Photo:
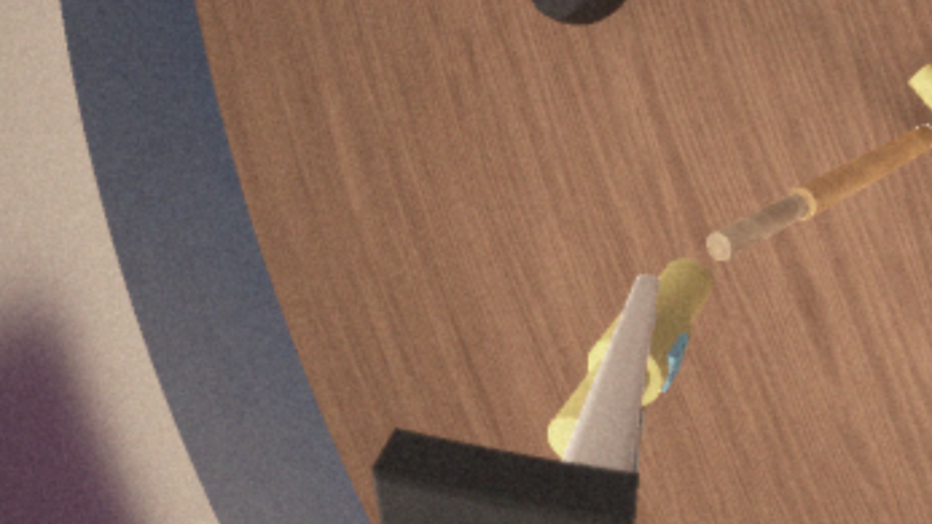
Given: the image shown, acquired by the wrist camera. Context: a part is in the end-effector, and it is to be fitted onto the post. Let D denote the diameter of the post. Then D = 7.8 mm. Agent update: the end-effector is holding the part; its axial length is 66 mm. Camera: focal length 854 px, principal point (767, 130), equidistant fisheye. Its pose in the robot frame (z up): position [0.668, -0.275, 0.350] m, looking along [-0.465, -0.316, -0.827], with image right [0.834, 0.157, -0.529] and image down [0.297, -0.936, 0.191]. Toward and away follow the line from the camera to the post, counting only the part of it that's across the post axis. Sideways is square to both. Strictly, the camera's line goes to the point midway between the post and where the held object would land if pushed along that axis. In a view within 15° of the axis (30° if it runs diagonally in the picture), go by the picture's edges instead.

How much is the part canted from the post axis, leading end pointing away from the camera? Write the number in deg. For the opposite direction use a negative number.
12

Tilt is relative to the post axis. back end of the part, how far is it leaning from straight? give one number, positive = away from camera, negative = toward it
-12°

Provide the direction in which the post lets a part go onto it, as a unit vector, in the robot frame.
[0.00, 0.00, -1.00]

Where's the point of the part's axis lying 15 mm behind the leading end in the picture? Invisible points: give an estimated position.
(667, 310)

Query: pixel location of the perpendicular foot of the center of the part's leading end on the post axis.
(684, 264)

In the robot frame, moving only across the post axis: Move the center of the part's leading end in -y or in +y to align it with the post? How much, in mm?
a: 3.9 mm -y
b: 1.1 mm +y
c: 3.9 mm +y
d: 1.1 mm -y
c

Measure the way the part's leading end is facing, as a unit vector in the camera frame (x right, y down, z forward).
[0.24, -0.30, 0.92]

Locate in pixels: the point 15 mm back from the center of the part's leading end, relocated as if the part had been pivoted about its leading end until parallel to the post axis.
(650, 301)

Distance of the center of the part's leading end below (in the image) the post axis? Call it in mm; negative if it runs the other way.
4.0

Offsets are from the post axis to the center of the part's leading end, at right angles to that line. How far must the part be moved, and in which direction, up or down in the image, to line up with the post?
4.0 mm up

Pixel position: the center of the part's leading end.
(688, 281)

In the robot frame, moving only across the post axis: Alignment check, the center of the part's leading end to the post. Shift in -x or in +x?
-x

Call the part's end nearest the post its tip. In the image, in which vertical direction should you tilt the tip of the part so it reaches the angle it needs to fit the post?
Down

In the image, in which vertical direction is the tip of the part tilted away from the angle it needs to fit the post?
Up

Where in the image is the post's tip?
(714, 248)

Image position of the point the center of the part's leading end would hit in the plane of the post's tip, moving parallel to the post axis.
(718, 264)

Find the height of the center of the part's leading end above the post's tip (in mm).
13.0

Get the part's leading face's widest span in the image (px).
51

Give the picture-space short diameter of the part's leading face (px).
42

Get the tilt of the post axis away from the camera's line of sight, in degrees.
41
